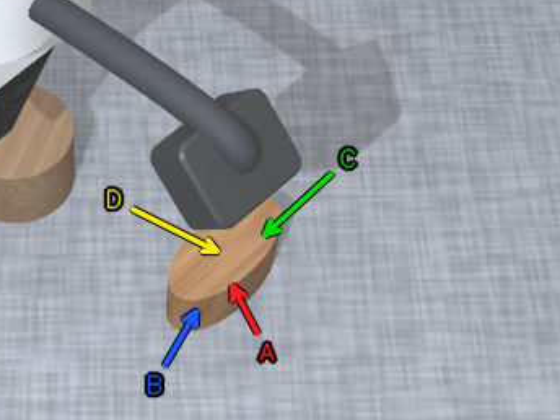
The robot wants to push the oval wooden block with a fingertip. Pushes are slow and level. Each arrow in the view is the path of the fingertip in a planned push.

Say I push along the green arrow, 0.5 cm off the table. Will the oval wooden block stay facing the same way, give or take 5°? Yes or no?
Yes
